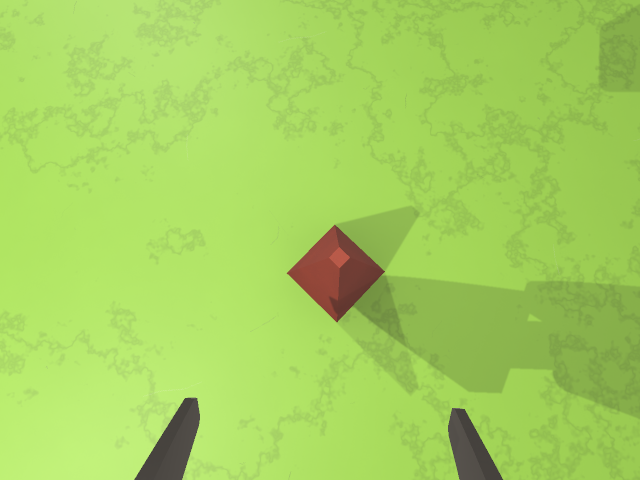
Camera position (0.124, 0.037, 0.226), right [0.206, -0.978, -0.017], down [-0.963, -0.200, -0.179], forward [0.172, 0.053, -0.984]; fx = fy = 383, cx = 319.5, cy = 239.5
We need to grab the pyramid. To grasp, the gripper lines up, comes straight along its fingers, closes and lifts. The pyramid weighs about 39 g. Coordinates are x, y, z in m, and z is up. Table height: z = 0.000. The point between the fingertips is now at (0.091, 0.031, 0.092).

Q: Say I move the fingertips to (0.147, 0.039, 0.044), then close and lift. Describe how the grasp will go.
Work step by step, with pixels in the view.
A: Open fingertips: (245, 259) and (419, 264)
Their height above the table: 0.044 m
Way in: clear.
The fingers overlap it by 0.018 m from their tips.
Width at the pads: 0.024 m
Once gripped, the pads press on it about 25° from head-on.
Weight: about 39 g
Center of mass: (336, 268)
The pads can hold that.
Answer: It's held firmly, and lifts cleanly.

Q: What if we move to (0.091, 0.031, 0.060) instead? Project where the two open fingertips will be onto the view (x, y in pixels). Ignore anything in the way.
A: (224, 388) and (425, 395)

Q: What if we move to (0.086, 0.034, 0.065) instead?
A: (210, 402) and (419, 411)

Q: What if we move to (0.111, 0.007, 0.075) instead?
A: (286, 356) and (506, 365)
